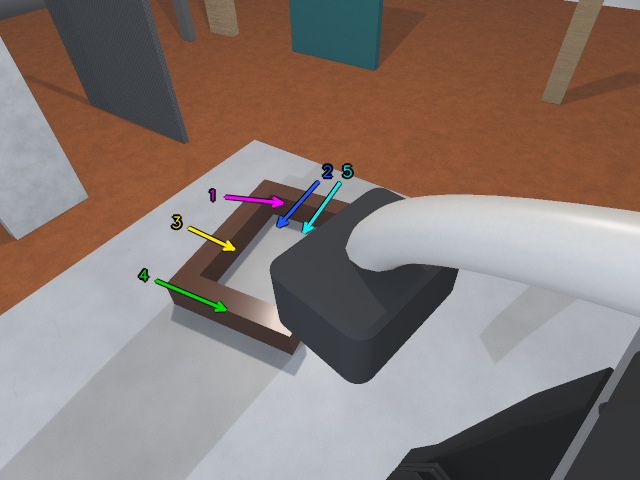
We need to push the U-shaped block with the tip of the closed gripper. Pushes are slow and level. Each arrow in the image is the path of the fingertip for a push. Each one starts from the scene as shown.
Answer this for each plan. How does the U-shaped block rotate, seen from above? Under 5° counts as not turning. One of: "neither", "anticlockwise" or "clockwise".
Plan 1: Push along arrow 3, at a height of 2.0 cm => anticlockwise
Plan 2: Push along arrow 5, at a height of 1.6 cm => clockwise
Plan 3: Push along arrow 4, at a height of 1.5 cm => anticlockwise
